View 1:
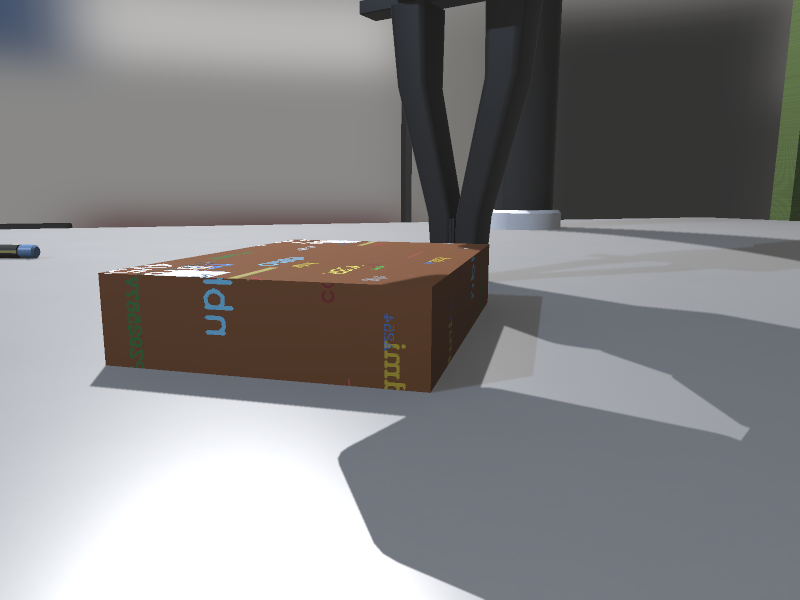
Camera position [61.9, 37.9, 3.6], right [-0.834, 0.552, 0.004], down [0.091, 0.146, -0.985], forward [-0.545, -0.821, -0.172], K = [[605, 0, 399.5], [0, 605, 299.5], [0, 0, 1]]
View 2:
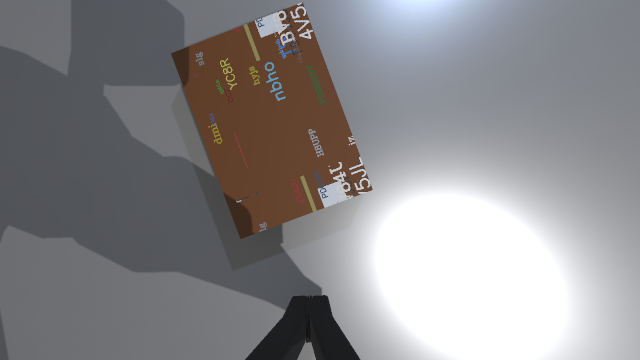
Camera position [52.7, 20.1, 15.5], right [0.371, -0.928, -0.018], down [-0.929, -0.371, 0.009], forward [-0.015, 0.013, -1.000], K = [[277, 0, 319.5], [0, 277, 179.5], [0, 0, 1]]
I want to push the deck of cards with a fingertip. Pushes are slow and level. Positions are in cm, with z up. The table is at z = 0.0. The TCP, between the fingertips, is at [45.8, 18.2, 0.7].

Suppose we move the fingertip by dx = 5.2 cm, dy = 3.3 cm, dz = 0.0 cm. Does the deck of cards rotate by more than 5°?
No.

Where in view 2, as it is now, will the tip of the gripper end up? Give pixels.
[289, 195]

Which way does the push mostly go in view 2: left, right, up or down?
up
